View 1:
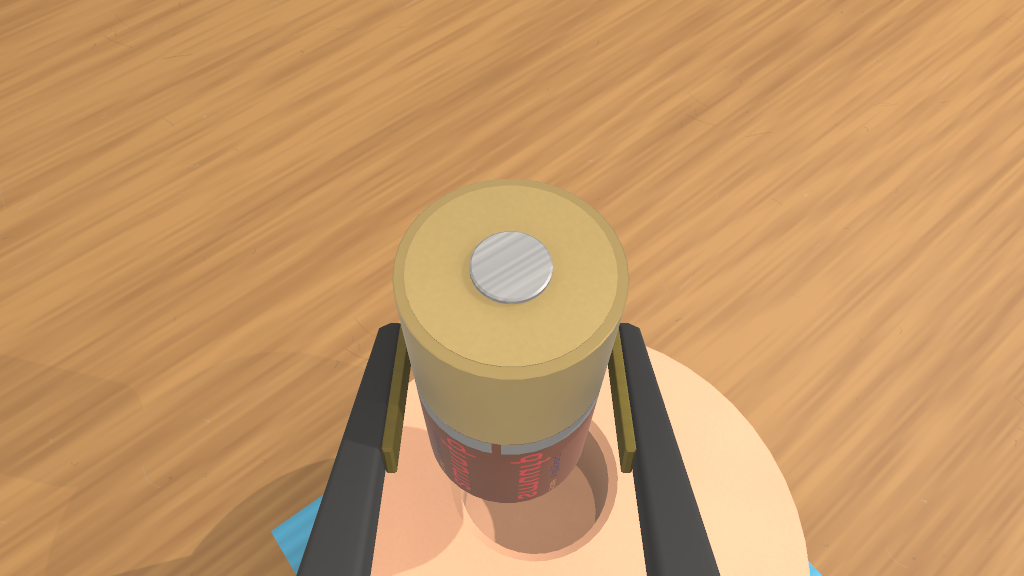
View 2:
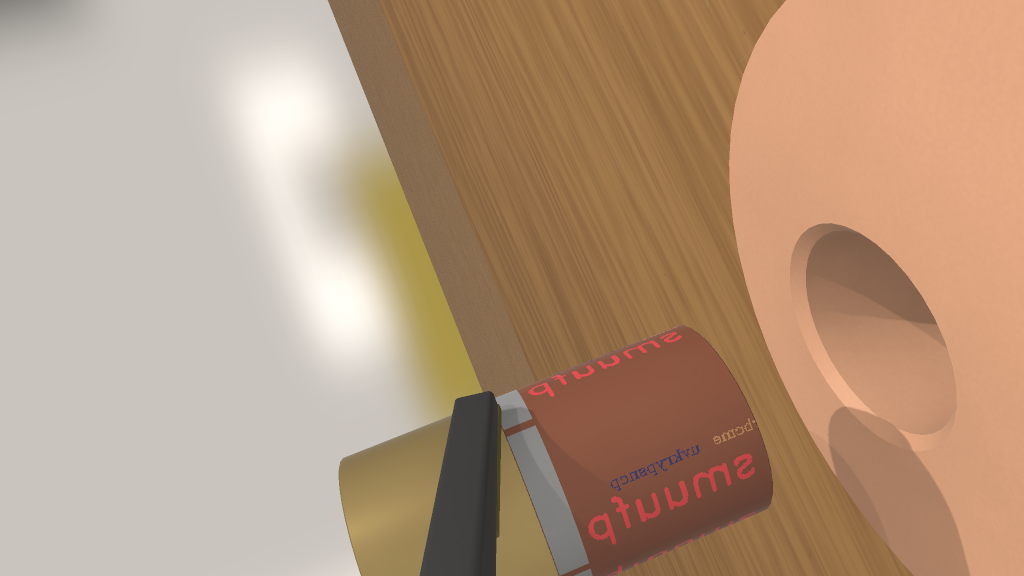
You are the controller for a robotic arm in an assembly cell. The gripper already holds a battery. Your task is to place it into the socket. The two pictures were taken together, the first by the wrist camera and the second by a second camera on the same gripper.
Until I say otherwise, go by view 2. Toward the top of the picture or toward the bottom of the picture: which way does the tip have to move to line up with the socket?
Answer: Up
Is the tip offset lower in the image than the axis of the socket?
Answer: Yes
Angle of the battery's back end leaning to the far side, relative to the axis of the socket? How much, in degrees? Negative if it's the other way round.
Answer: 0
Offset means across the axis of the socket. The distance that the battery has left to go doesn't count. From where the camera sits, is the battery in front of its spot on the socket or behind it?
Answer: behind
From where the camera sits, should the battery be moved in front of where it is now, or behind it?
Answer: in front
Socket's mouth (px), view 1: (534, 473)
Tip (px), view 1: (507, 424)
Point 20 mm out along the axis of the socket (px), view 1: (537, 446)
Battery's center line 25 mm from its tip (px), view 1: (508, 375)
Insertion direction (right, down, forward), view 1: [-0.01, 0.51, 0.86]
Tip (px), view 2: (718, 415)
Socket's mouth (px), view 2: (861, 336)
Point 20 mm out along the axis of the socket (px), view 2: (753, 381)
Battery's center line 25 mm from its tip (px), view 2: (582, 471)
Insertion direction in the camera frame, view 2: [0.93, -0.36, 0.11]
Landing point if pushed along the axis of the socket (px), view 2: (852, 359)
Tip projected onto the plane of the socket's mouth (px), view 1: (507, 462)
